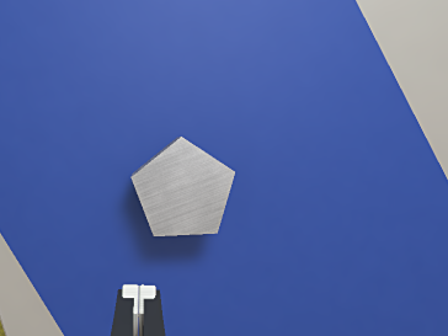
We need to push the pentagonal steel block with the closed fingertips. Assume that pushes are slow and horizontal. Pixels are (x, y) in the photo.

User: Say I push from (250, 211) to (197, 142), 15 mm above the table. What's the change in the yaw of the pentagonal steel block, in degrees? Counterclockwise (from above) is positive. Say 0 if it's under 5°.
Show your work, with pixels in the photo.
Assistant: In the photo, it goes mostly up.
The center of mass is at (181, 188).
The push's line passes right of the center of mass.
Pushing up, right of the center of mass, turns it counterclockwise.
Answer: 40
